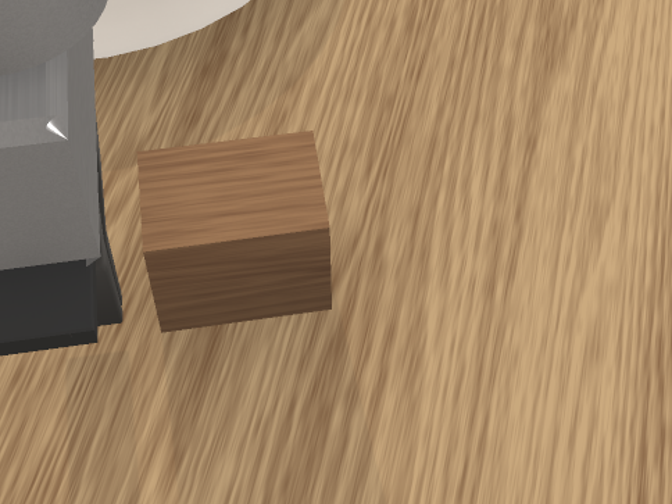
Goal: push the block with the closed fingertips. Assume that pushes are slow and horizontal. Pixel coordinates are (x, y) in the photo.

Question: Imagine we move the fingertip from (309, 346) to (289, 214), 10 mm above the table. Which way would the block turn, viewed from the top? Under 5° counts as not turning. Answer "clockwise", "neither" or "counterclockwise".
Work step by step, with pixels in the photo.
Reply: In the photo, it goes mostly up.
The center of mass is at (236, 232). Projected to the push's height, it's at (239, 252).
The push's line passes right of the center of mass.
Pushing up, right of the center of mass, turns it counterclockwise.
Answer: counterclockwise
